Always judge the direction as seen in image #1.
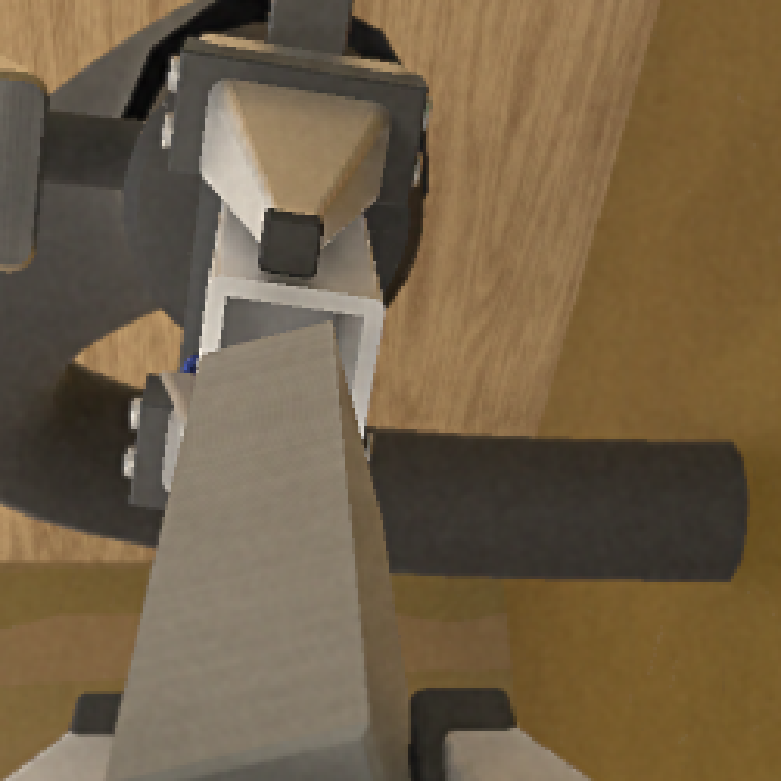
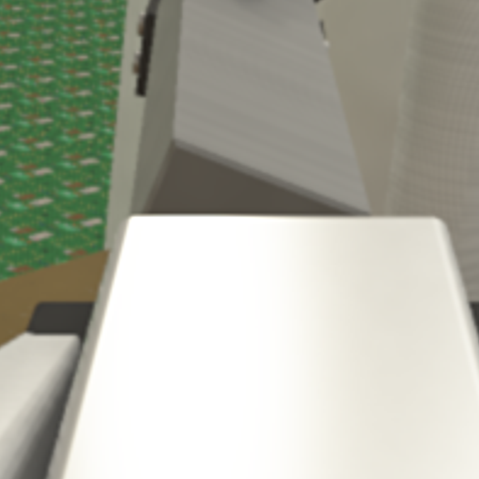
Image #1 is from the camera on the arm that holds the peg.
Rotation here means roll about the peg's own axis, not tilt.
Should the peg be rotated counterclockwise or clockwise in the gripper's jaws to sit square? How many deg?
Clockwise, 14.1°

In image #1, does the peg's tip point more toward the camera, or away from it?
Away
